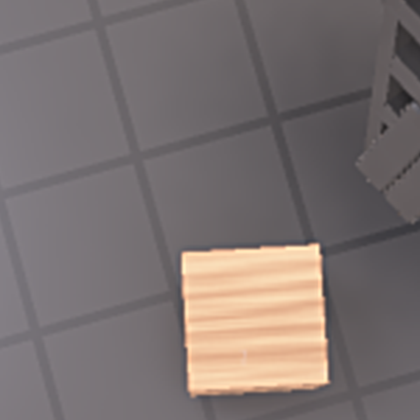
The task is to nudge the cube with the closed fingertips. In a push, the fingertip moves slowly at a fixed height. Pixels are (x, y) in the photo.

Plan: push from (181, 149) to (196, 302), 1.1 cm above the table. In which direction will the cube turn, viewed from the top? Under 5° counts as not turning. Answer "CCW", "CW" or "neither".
CCW
